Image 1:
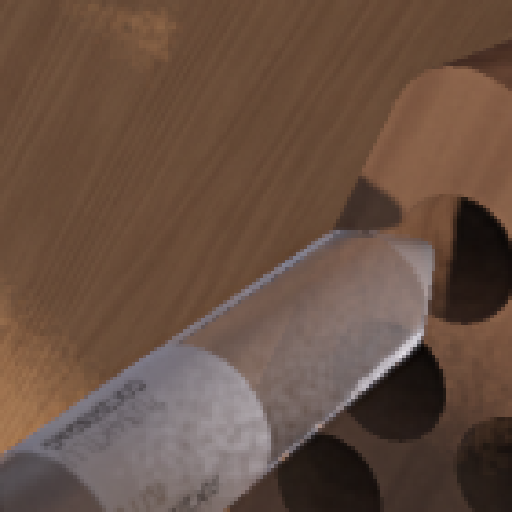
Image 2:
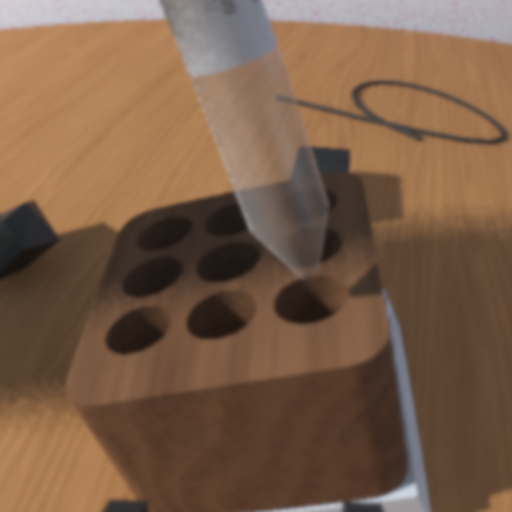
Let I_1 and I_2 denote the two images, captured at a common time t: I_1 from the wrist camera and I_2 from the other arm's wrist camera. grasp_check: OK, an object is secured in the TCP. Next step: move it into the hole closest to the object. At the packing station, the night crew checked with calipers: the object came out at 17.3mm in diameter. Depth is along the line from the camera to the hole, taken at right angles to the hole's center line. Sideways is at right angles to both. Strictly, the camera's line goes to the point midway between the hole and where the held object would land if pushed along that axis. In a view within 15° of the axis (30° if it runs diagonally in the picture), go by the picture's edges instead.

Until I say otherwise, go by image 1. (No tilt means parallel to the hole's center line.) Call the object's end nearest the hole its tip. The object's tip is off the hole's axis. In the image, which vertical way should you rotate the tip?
Down
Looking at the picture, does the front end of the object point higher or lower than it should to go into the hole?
higher
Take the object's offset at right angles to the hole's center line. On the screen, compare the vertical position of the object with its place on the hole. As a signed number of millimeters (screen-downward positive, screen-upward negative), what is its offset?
-2.9 mm
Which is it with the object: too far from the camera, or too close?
Too close to the camera, 2.1 mm.
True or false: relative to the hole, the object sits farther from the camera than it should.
False
